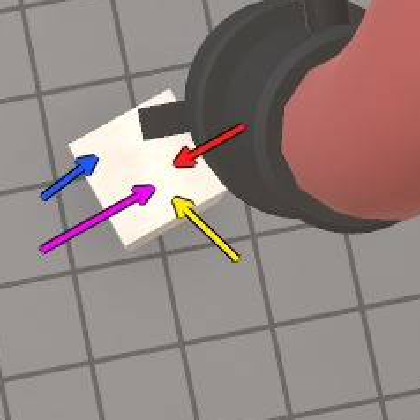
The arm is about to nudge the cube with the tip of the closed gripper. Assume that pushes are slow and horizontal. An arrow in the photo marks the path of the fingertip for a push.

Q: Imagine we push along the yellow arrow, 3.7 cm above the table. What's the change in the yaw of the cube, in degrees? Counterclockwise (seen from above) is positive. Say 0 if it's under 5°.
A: 0
